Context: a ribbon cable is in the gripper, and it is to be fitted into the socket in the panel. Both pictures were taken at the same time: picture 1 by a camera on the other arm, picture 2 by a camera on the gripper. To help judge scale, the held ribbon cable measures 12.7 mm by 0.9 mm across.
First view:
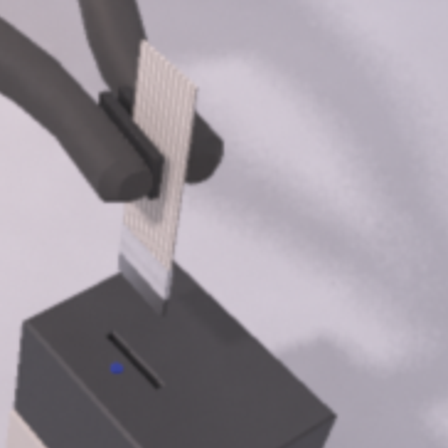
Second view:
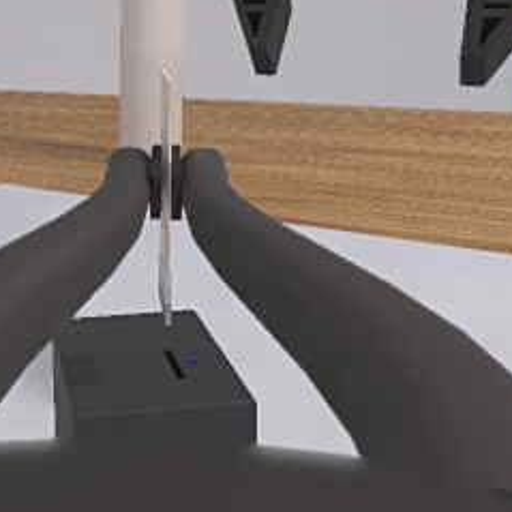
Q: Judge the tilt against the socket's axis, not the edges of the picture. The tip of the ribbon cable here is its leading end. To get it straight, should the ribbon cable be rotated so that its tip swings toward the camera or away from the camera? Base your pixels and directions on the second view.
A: Toward the camera

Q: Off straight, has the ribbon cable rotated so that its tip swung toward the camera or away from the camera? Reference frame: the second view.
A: Away from the camera

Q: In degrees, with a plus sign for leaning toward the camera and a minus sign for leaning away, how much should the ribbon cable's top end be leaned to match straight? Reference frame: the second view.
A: -4.4°

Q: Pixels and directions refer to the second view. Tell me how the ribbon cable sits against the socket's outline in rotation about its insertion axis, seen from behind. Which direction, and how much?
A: Clockwise, 6.4 degrees

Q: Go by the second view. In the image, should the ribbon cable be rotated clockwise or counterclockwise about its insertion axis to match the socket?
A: counterclockwise

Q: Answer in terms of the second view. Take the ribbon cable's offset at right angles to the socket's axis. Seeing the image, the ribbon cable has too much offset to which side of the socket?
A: The left

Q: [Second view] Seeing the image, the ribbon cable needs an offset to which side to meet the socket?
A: The right

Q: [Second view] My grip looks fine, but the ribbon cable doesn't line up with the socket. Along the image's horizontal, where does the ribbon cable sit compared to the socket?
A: To the left of it.

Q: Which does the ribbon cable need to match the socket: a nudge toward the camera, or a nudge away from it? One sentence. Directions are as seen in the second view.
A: It needs a nudge away from the camera.

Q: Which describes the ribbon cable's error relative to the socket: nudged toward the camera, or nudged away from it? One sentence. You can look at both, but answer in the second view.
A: It's nudged toward the camera.

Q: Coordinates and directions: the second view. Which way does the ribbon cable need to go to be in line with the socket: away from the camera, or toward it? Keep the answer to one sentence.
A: It needs to go away from the camera.

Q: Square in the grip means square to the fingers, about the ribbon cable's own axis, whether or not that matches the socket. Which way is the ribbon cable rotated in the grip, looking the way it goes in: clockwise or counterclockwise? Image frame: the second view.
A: counterclockwise
